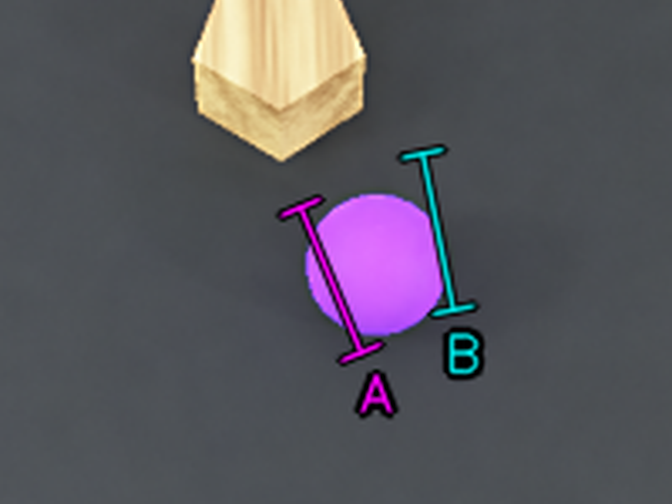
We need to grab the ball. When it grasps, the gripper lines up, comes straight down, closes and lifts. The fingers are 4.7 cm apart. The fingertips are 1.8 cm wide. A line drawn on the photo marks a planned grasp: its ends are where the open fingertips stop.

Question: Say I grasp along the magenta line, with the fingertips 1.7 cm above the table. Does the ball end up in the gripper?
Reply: Yes
